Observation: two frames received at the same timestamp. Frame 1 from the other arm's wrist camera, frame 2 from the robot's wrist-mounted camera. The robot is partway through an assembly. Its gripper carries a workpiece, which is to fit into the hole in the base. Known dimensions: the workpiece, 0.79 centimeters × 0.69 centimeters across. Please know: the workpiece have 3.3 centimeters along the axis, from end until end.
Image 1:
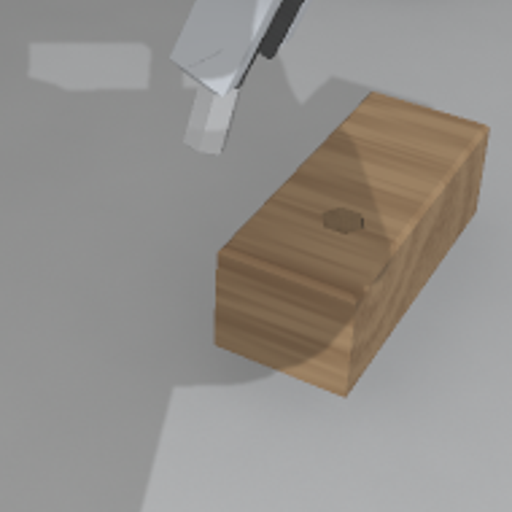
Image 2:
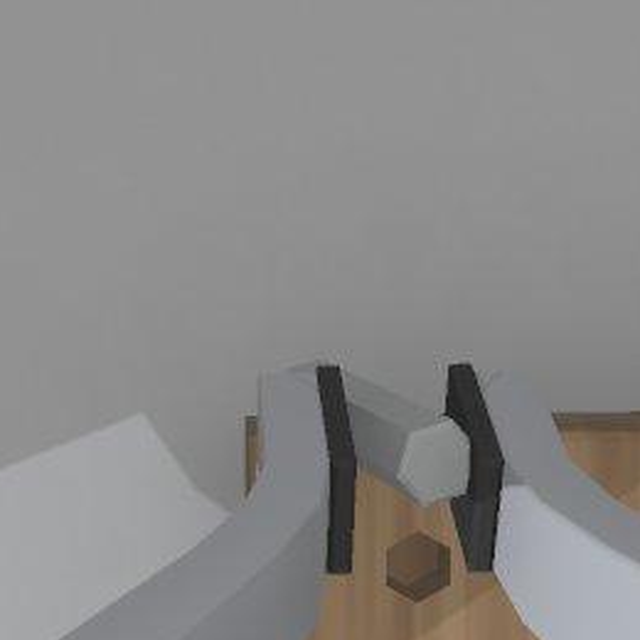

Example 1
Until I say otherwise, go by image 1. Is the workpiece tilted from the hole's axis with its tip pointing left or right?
Left
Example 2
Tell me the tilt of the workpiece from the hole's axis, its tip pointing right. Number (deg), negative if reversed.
-12
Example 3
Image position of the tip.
x=203, y=147
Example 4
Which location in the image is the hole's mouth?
x=343, y=220
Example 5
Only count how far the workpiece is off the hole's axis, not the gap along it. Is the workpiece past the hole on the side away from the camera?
No
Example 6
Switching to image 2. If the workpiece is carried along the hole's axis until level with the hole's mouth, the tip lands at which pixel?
x=298, y=381
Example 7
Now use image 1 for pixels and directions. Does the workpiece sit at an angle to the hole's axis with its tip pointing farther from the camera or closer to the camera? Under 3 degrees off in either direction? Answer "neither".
Closer
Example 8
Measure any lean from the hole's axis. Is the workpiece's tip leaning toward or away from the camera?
It's leaning toward the camera.
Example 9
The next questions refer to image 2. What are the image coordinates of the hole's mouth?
x=418, y=567
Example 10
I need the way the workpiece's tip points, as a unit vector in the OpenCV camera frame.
[-0.28, -0.26, 0.92]
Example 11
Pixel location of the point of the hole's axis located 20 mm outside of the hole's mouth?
x=444, y=605
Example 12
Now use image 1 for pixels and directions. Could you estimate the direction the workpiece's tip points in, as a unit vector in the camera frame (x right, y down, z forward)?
[-0.25, 0.91, 0.34]
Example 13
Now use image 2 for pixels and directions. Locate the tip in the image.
x=307, y=394
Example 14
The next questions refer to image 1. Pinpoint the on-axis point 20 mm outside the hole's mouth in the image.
x=352, y=128
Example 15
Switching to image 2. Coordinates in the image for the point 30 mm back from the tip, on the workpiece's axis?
x=428, y=458
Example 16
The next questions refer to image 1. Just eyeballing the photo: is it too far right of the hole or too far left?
It's too far left.
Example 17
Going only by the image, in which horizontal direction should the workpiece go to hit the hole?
Rightward
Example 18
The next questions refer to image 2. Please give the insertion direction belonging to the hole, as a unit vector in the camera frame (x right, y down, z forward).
[0.00, -0.17, 0.99]
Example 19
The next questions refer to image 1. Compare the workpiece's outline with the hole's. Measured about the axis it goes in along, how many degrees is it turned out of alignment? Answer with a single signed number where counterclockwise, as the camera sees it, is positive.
-16 degrees
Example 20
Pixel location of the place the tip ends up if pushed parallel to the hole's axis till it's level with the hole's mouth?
x=201, y=221
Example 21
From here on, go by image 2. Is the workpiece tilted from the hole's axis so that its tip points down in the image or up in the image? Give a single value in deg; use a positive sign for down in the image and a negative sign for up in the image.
-6
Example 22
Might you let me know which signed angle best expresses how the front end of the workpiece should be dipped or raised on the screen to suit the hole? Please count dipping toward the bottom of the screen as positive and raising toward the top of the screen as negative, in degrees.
+6°
